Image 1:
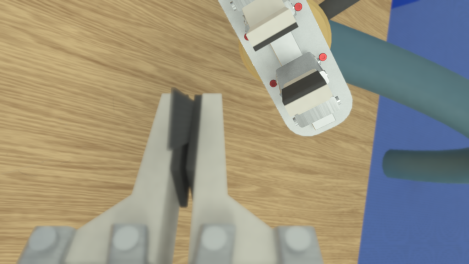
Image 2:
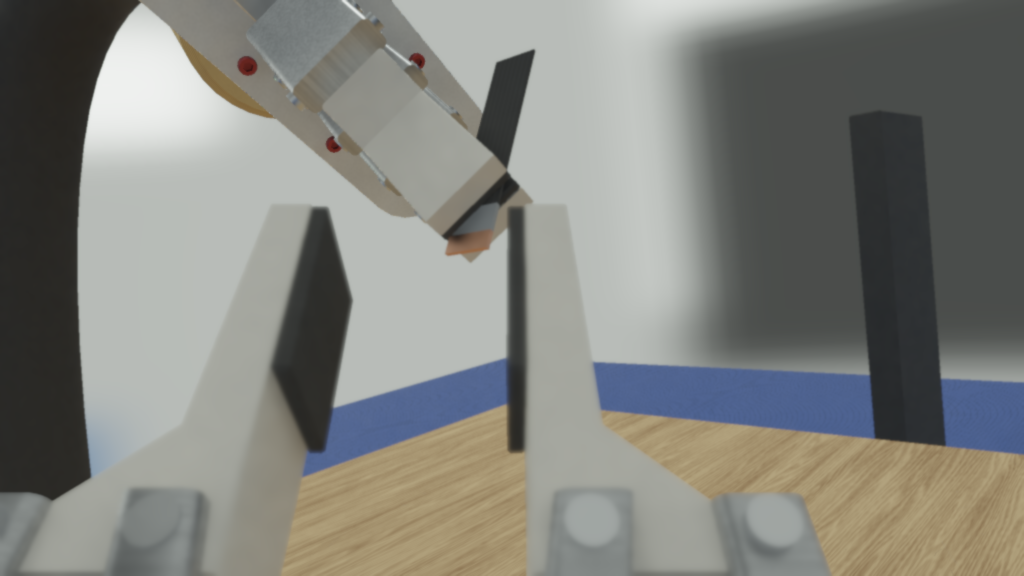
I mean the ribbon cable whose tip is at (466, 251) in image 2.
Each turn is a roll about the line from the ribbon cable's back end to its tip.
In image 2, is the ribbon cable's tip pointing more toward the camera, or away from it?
Toward
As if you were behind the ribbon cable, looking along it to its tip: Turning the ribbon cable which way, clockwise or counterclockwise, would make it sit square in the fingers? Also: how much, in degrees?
4° counterclockwise
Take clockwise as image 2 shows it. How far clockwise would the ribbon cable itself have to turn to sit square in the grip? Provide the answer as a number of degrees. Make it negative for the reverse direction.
+4
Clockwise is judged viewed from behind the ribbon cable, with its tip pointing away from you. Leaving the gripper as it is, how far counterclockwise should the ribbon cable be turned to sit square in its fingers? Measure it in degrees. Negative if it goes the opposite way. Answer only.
+4
